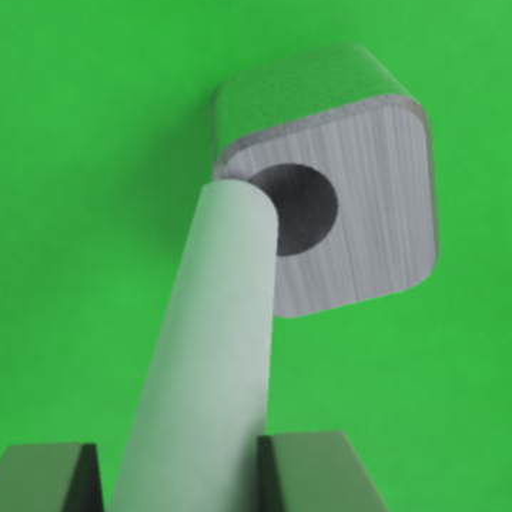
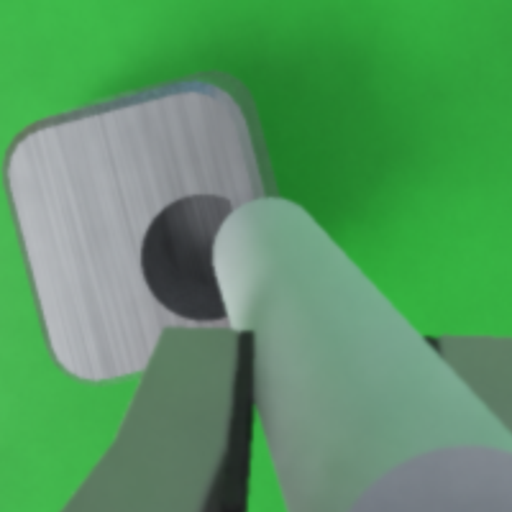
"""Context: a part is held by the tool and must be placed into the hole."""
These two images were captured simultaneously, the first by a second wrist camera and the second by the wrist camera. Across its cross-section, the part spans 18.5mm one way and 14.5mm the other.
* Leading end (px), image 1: [230, 221]
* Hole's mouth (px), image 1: [285, 212]
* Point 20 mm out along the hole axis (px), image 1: [300, 271]
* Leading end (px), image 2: [269, 254]
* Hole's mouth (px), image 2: [203, 257]
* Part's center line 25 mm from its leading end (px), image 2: [291, 293]
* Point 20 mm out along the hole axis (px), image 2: [190, 290]
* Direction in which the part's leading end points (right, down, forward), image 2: [-0.12, 0.01, 0.99]
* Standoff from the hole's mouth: 1.1 mm
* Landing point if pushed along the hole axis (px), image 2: [269, 252]
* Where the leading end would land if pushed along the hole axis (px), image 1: [230, 219]

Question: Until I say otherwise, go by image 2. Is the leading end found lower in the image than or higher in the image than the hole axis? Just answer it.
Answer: Higher

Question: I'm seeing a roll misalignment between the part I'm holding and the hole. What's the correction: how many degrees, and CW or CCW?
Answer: 16° CCW

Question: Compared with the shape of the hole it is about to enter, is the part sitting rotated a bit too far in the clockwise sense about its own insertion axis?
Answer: Yes

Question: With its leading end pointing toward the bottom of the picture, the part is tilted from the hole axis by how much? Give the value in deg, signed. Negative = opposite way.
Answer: 1

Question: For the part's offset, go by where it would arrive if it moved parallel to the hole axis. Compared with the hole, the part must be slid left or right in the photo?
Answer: Left

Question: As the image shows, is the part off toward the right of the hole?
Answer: Yes

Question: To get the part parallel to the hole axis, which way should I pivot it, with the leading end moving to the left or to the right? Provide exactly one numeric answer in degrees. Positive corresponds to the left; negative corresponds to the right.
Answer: -9
